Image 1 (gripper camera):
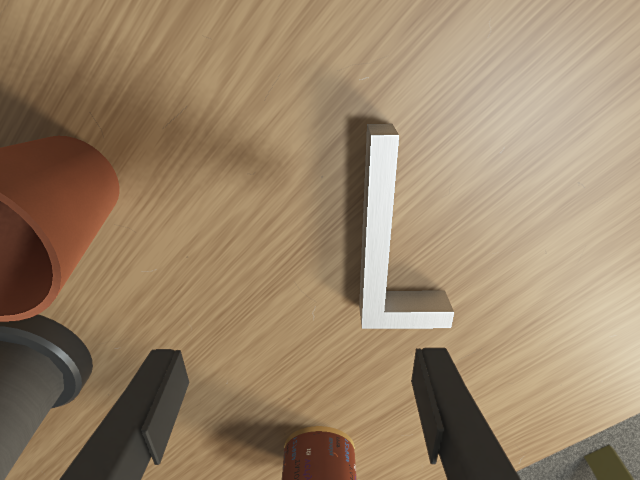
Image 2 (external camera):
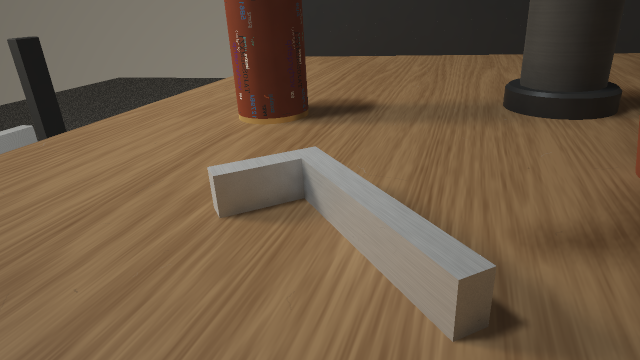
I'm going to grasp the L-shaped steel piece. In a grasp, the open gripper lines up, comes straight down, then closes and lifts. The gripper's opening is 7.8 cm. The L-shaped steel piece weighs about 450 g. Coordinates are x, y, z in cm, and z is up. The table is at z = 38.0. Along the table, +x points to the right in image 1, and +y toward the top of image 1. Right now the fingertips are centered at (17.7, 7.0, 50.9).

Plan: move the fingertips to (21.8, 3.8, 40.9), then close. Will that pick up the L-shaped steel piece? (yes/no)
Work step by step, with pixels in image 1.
Open fingertips: (312, 273) and (442, 272)
Their height above the table: 2.9 cm
Way in: clear.
Between the pads: nothing. They close 0.6 cm short of it.
Answer: no

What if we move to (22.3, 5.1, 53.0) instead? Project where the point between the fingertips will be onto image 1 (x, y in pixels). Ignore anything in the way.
(439, 458)

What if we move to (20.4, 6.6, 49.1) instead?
(372, 336)

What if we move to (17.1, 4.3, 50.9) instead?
(284, 414)

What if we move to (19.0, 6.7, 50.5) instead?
(335, 362)
